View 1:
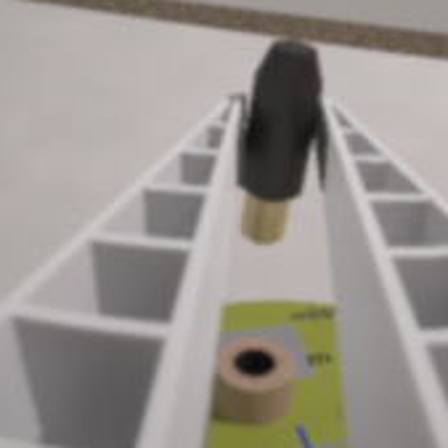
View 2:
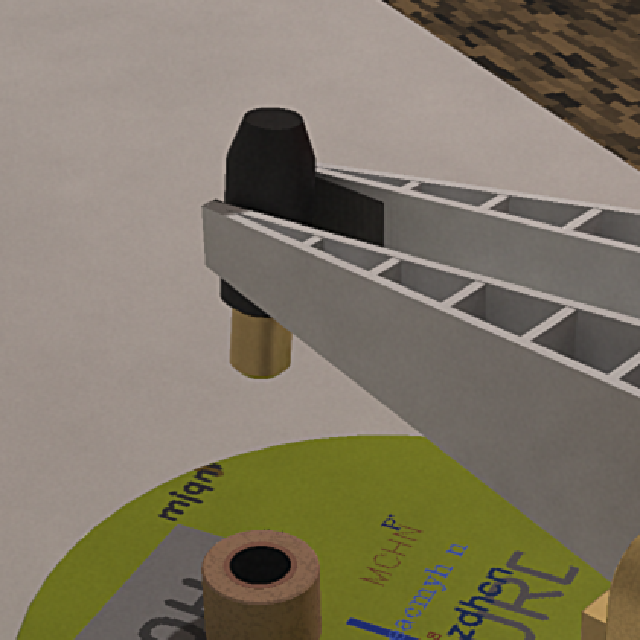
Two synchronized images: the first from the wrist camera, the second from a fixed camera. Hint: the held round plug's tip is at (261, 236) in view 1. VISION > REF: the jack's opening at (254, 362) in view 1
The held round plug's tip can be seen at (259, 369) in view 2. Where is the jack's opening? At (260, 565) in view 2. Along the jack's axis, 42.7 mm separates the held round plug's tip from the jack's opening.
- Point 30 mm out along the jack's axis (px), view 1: (258, 275)
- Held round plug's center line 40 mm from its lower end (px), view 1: (290, 72)
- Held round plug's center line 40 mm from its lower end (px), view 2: (271, 150)
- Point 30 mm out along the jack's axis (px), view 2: (253, 427)
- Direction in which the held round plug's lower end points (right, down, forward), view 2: [-0.02, 0.90, 0.44]
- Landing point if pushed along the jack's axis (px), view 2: (268, 568)
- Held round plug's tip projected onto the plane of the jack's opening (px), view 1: (255, 367)
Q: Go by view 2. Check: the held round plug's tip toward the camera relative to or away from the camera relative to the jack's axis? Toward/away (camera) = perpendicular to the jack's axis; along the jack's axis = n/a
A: Toward
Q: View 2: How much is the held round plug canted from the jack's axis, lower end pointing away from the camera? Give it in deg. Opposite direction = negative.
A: -4
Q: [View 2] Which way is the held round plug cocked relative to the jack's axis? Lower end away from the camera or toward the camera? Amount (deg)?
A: Toward, 4°
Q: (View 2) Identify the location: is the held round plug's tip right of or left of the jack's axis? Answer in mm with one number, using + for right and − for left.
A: 1.5
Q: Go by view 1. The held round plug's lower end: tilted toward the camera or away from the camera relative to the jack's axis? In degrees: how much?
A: Away, 1°
